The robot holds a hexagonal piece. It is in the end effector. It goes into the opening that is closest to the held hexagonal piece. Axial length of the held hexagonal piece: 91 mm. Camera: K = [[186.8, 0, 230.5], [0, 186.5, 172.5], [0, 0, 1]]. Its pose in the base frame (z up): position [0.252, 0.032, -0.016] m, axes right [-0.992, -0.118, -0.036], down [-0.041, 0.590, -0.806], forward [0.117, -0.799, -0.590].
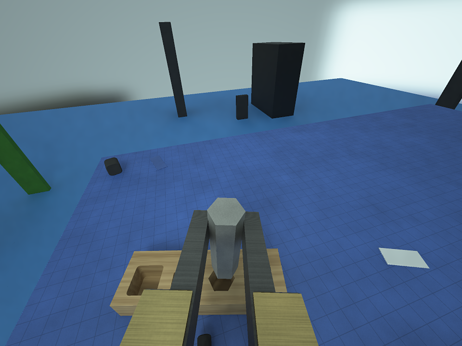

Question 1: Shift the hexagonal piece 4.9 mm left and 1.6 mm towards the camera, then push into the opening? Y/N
No. Swing the hexagonal piece's top 3.0 deg left and 6.0 deg away from the camera, pivoting on its leading end. Then make that move, and slide it straight in.
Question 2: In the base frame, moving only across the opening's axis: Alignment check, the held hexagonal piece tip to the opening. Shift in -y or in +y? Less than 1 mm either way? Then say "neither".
+y
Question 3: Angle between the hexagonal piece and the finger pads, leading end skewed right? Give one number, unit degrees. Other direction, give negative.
0.0
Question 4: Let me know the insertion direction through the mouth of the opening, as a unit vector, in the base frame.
[0.00, 0.00, -1.00]
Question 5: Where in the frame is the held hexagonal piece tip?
[224, 266]
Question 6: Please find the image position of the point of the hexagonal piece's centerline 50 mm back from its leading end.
[225, 241]
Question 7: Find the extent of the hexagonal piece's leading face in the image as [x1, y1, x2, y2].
[212, 255, 237, 278]
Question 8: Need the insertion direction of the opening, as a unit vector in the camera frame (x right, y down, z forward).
[0.04, 0.81, 0.59]
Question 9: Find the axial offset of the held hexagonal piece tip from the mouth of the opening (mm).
19.8 mm
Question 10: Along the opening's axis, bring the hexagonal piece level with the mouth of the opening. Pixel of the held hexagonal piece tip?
[225, 275]
